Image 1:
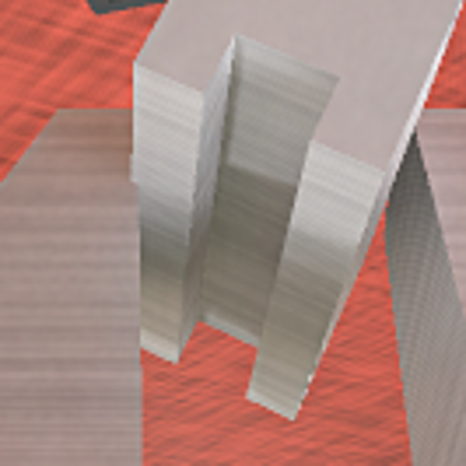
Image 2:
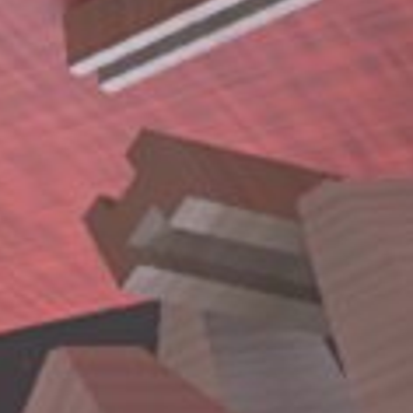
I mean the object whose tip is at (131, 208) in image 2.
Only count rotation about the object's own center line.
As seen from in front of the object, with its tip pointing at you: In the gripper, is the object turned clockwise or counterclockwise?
Counterclockwise
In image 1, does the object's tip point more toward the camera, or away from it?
Away
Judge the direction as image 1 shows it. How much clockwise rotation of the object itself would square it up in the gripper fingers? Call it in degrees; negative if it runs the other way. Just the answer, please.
-26
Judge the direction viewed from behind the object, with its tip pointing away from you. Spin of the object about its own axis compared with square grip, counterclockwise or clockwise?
Clockwise
